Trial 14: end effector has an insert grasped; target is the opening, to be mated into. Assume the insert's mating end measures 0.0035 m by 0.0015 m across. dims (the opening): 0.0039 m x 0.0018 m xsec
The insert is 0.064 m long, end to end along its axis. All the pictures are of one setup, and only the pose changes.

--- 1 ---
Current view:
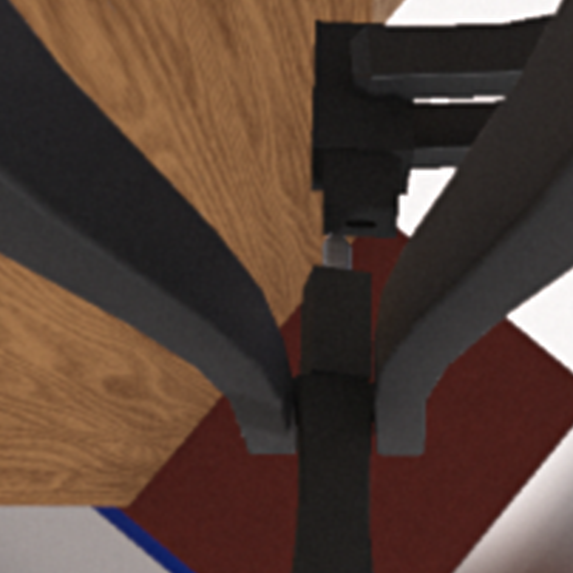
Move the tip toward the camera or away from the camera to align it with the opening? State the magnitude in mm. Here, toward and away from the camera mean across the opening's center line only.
toward, 1 mm
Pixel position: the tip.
(337, 236)

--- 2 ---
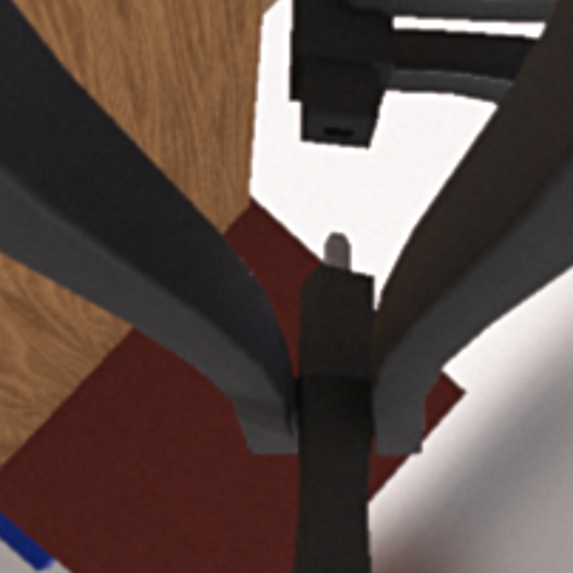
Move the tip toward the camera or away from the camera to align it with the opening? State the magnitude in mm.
away, 1 mm
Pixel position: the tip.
(338, 233)

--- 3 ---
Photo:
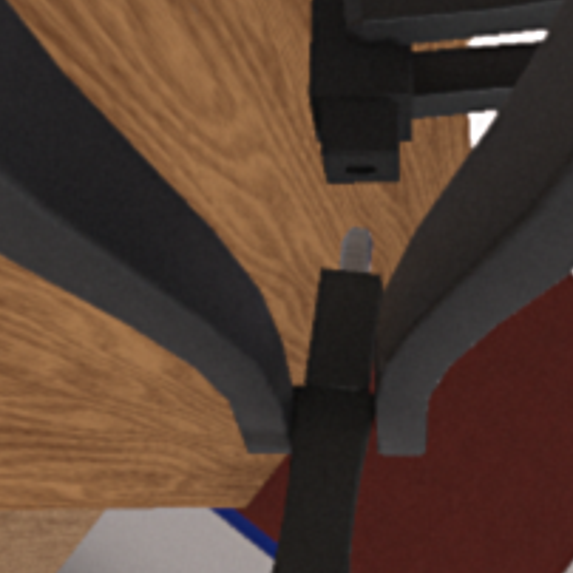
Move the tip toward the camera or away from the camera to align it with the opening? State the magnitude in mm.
away, 3 mm
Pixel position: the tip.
(359, 229)

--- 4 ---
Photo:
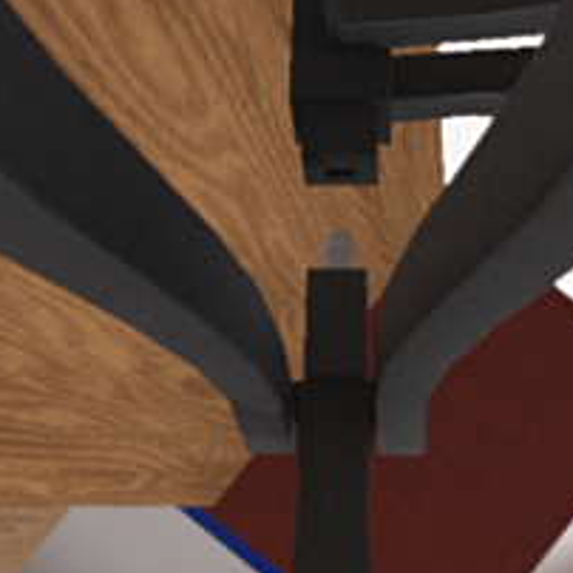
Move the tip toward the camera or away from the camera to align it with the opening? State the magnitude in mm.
0 mm
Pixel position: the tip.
(339, 233)

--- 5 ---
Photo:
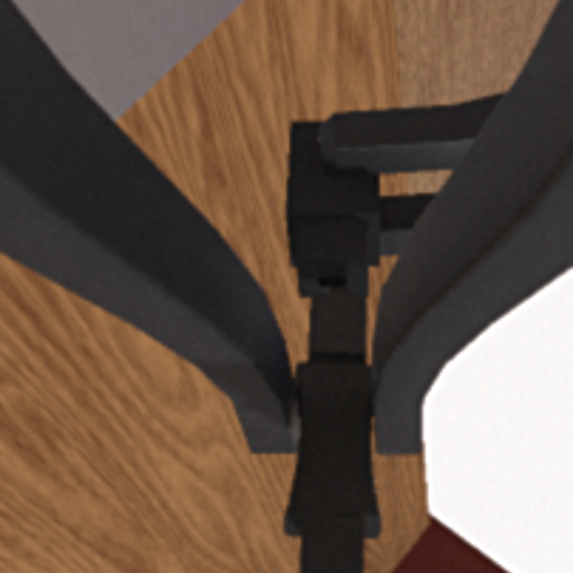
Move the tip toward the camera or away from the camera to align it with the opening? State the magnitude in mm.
toward, 1 mm
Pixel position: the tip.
(338, 289)

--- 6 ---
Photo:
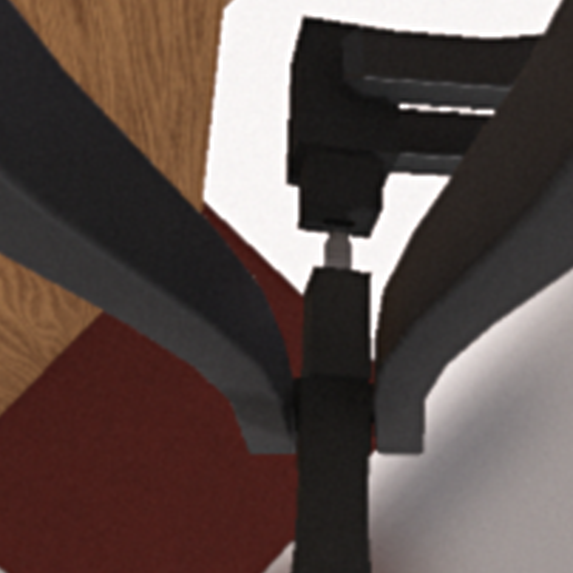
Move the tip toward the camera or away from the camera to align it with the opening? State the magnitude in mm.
0 mm
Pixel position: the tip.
(338, 233)
